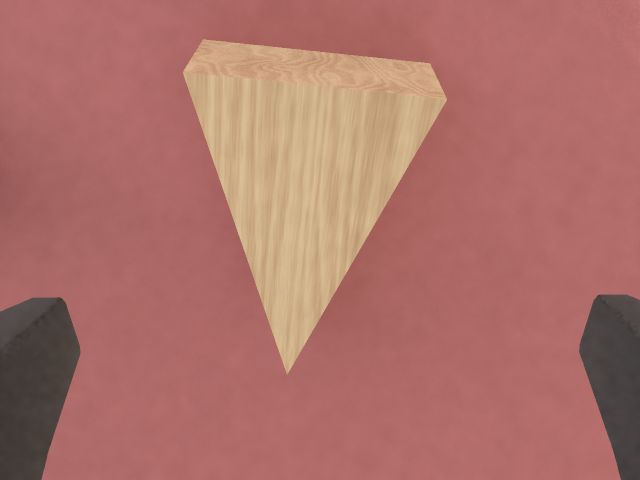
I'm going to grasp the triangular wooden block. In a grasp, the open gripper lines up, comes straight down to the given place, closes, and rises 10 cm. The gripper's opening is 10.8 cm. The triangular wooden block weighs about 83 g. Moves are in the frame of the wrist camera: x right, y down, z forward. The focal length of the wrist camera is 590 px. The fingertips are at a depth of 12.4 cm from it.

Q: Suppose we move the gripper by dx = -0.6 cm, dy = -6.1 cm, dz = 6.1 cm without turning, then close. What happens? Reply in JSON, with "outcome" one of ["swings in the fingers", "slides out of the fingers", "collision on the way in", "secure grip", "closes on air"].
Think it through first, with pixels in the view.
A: Open fingertips: (133, 104) and (477, 100)
Their height above the table: 1.5 cm
Way in: clear.
The fingers overlap it by 1.8 cm from their tips.
Width at the pads: 7.2 cm
Once gripped, the pads press on it about 5° from head-on.
Weight: about 83 g
Center of mass: (305, 179), 2.8 cm horizontally from the middle of where it's gripped
The pads can hold that.
Answer: {"outcome": "secure grip"}

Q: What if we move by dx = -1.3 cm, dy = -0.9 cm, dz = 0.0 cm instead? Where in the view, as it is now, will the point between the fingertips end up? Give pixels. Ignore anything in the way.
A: (267, 280)

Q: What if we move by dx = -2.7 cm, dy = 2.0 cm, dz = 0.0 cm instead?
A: (198, 418)

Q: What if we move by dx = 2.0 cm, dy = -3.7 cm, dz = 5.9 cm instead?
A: (388, 177)

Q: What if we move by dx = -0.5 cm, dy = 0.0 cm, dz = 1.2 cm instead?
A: (305, 316)

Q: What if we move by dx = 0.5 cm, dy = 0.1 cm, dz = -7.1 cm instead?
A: (397, 452)

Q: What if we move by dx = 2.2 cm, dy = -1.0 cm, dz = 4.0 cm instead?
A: (406, 268)
